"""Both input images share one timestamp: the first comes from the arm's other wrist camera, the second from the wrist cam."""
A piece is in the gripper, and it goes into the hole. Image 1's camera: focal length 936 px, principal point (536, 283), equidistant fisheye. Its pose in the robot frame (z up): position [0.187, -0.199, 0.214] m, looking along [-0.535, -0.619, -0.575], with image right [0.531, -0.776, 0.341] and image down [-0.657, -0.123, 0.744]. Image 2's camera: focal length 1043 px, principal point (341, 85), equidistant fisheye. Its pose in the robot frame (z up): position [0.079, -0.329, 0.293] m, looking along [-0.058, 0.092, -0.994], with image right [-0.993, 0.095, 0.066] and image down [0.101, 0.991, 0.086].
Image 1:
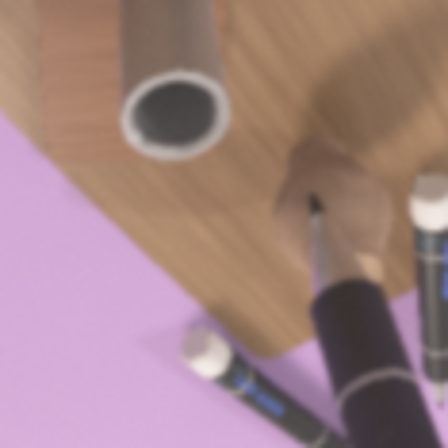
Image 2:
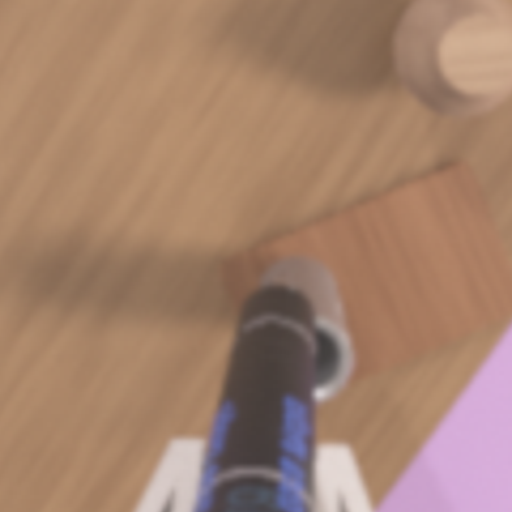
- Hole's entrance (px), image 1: (176, 118)
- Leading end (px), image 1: (312, 194)
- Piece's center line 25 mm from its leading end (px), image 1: (342, 289)
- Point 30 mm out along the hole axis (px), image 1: (189, 226)
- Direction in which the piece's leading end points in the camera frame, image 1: [-0.37, -0.72, 0.60]
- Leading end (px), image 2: (282, 277)
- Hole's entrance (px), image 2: (304, 361)
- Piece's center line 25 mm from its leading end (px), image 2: (278, 314)
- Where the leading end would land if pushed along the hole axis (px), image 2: (281, 255)
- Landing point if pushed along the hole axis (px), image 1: (296, 133)
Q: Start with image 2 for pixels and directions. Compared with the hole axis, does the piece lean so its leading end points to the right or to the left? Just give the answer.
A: Right
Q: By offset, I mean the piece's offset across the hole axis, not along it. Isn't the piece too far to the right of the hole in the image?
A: No
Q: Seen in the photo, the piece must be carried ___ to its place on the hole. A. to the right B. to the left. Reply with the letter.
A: A
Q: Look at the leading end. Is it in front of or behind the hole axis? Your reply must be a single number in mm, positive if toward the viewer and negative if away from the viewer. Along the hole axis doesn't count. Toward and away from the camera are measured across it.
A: 25.3
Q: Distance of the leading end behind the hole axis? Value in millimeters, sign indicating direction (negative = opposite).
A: -25.3
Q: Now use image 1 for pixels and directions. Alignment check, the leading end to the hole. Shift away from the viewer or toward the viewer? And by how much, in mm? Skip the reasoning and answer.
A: 10.4 mm toward
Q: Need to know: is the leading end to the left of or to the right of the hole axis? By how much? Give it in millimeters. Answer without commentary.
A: 23.3 mm right
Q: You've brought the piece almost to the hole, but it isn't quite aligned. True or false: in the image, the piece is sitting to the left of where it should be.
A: False
